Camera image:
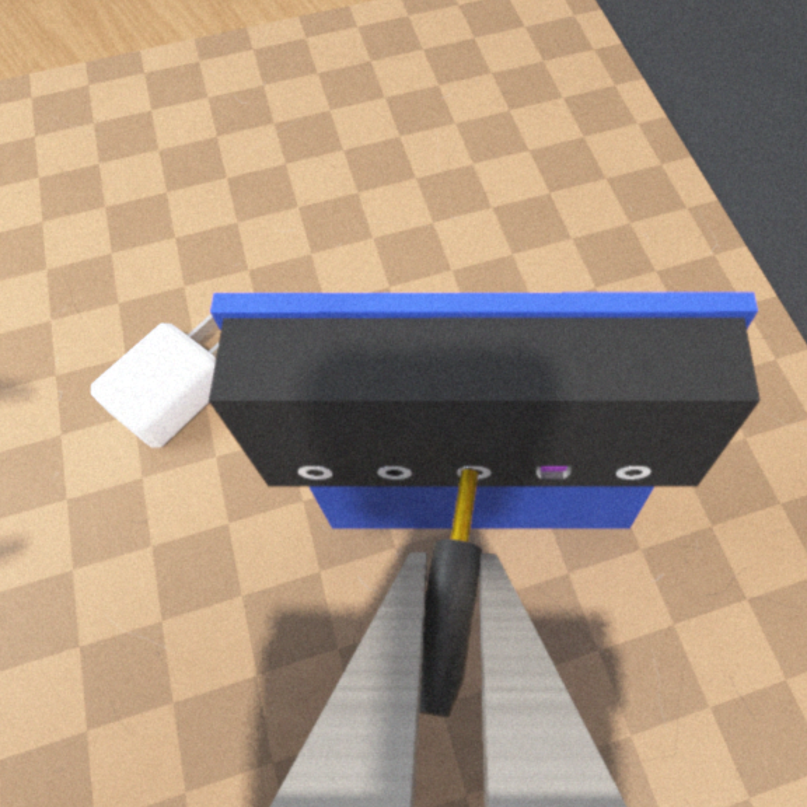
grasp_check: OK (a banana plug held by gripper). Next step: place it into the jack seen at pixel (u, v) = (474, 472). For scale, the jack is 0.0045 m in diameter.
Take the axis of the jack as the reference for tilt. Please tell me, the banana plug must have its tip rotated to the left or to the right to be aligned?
To the left.
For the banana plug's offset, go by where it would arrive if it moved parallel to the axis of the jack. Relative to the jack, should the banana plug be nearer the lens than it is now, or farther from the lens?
Farther
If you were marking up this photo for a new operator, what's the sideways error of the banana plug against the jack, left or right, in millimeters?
Left, 0.9 mm
